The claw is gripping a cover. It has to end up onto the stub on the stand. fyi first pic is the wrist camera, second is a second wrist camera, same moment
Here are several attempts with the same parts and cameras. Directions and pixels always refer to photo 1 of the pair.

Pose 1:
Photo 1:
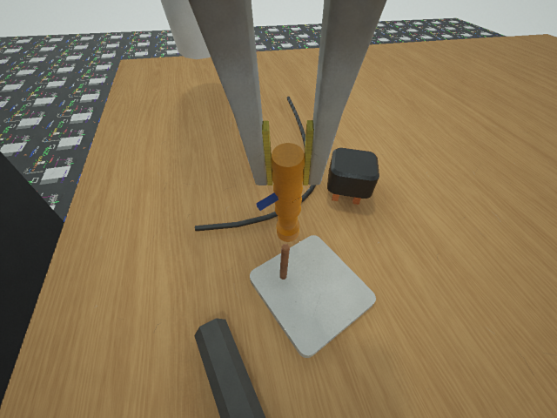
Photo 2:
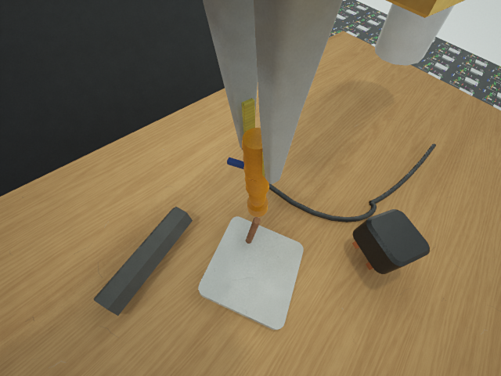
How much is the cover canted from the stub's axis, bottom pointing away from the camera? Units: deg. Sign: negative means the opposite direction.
11
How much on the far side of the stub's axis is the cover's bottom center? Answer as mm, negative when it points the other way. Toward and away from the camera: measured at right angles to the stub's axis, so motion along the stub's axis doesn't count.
-4.8
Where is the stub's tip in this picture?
(285, 246)
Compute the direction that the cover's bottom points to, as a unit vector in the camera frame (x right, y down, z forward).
[0.03, 0.52, 0.85]

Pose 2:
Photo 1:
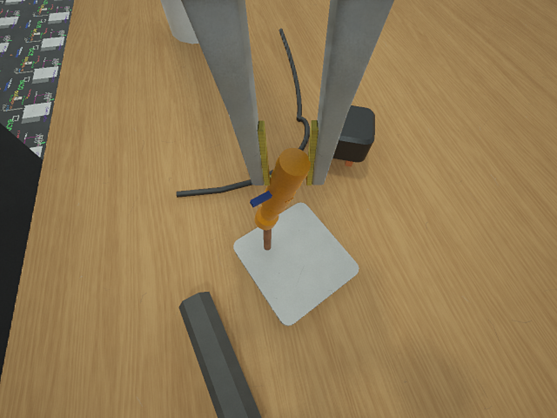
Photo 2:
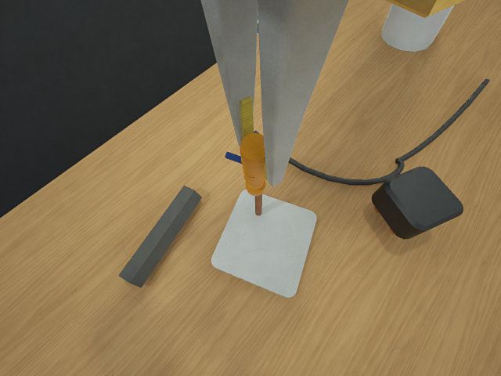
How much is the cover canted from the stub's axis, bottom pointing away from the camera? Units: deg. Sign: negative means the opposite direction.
7
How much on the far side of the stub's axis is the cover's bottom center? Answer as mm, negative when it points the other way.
-1.8
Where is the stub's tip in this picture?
(267, 224)
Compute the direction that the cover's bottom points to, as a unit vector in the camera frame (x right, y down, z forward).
[-0.22, 0.37, 0.90]

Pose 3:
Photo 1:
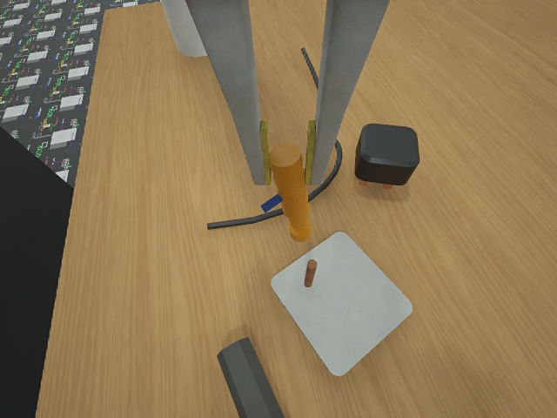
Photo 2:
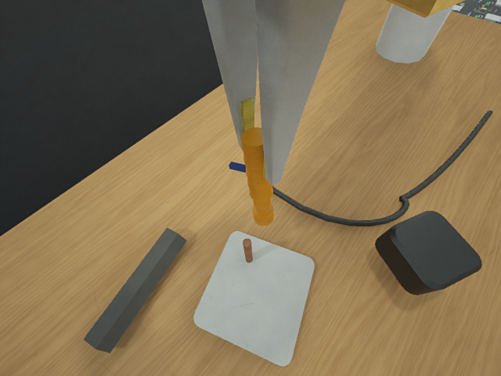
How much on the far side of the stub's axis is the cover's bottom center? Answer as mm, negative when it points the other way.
15.8
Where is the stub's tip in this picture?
(312, 263)
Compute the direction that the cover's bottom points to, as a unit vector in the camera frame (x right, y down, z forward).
[0.17, 0.52, 0.84]

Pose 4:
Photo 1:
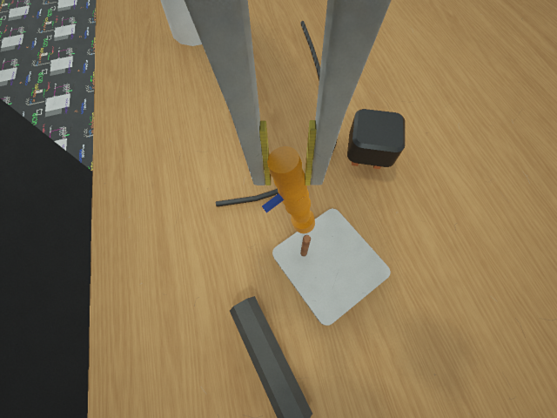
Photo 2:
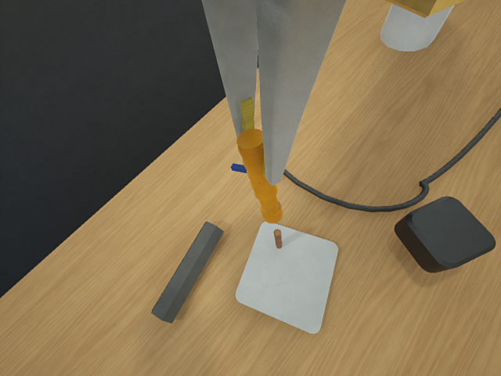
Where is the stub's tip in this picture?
(306, 238)
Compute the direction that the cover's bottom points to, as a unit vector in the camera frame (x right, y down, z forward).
[0.21, 0.41, 0.89]
